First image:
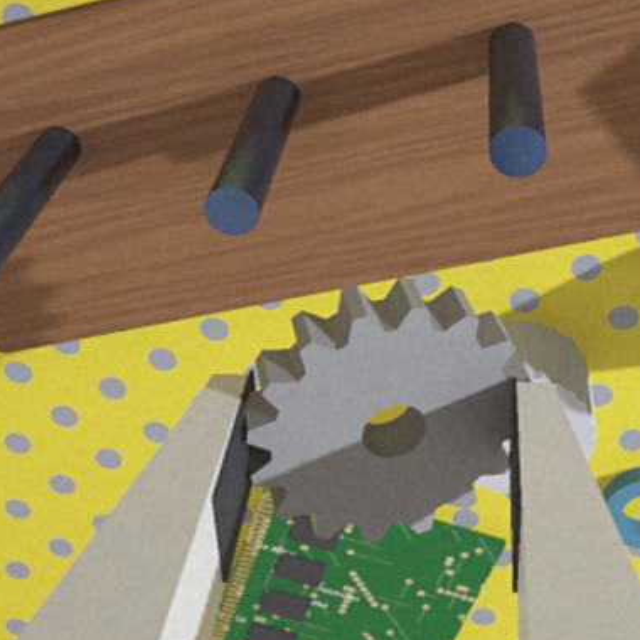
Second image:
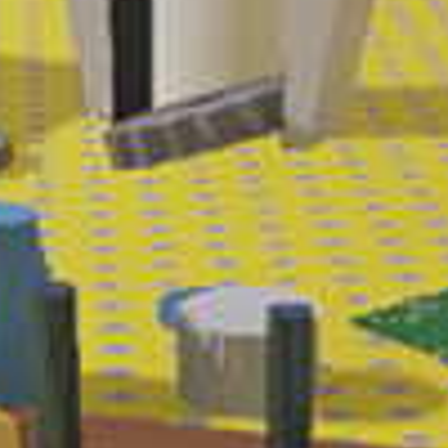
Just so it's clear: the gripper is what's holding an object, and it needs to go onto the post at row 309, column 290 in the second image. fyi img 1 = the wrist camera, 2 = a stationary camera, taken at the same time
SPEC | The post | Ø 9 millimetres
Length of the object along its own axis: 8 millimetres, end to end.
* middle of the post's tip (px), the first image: [231, 211]
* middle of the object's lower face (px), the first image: [382, 398]
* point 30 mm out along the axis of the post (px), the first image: [187, 321]
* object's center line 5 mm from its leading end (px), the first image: [390, 419]
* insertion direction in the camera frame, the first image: [0.05, -0.47, 0.88]
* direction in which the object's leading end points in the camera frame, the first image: [-0.26, -0.45, 0.85]
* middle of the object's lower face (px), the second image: [214, 140]
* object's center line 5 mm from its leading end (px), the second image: [207, 115]
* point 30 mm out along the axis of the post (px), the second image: [292, 154]
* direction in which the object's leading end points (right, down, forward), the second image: [0.27, 0.93, 0.27]
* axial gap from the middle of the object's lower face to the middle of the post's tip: 25.2 mm
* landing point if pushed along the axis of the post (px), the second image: [214, 263]
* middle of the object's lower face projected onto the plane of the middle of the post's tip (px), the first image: [394, 300]
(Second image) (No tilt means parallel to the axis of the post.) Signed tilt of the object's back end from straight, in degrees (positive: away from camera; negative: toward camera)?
+9°
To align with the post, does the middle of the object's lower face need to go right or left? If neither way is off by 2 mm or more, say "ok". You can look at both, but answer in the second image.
right
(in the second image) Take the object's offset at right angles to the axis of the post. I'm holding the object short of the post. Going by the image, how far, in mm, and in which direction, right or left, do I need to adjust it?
14.8 mm, right
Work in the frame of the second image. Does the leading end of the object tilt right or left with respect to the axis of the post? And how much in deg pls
16 deg right
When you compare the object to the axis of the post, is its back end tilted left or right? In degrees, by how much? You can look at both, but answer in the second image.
16 deg left
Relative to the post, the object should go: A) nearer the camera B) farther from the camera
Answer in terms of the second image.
A
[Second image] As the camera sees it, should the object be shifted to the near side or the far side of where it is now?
the near side
